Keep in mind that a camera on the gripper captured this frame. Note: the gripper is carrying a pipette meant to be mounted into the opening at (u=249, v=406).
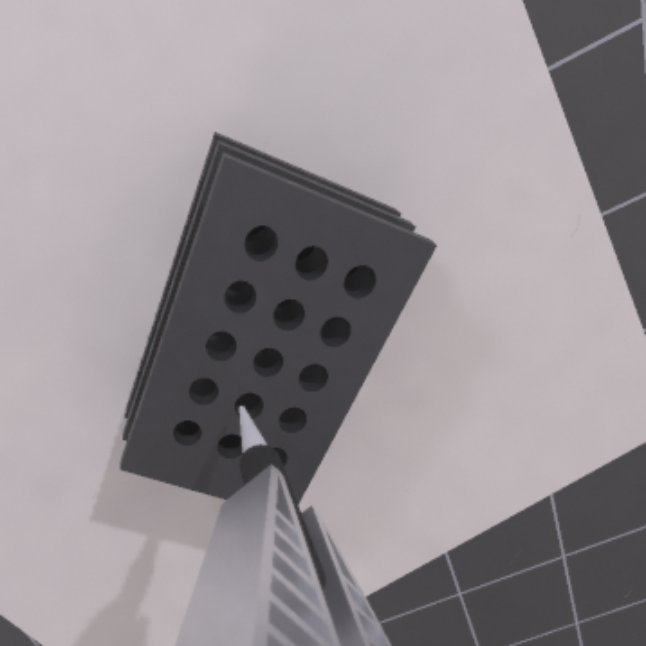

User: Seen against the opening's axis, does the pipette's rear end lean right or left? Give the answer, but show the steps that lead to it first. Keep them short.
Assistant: Tip at [241, 408]
30 mm back along its center line: [255, 450]
If it were straight, that would be at [251, 459]
The difference has a component of 5.5 px right
At about 3.78 px/mm, that's 5.5 / 3.78 = 1.5 mm
Its rear end leans asin(1.5 / 30) = 3° that way, so its tip points left
=> Right
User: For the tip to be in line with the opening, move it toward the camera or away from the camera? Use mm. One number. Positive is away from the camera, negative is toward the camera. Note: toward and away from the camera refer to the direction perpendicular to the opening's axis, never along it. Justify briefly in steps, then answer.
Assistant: Tip at [241, 408], opening at [249, 406]
Gap along the axis ≈ 9.9 mm
Pushed straight in, it lands at [238, 393]
Its miss has a component of 14.3 px toward the camera
Scale that way ≈ 2.92 px/mm
Offset = 14.3 / 2.92 = 4.9 mm
=> 4.9
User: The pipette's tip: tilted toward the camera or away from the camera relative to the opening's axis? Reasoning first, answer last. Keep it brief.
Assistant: Tip at [241, 408]
30 mm back along its center line: [255, 450]
If it were straight, that would be at [251, 459]
The difference has a component of 8.3 px toward the camera
At about 3.26 px/mm, that's 8.3 / 3.26 = 2.5 mm
Its rear end leans asin(2.5 / 30) = 5° that way, so its tip points away from the camera
=> Away
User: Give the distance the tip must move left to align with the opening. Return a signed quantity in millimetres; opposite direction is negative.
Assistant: -2.3
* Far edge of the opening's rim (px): [251, 419]
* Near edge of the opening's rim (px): [246, 393]
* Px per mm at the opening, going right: 3.2
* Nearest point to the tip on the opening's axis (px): [252, 421]
